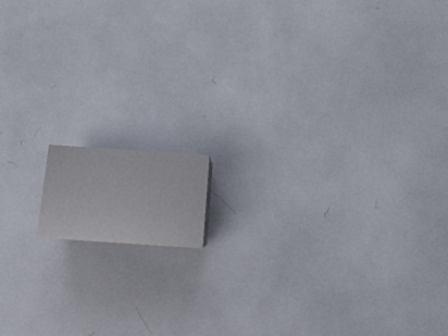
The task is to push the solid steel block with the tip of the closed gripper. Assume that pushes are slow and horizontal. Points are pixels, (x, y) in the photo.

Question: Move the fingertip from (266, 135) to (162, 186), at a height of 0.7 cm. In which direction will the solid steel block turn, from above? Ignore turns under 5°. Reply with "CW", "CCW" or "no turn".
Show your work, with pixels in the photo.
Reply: In the photo, it goes mostly left.
The center of mass is at (132, 197). Projected to the push's height, it's at (137, 198).
The push's line passes through the center of mass.
Pushing left, through the center of mass, slides it with almost no turn.
Answer: no turn
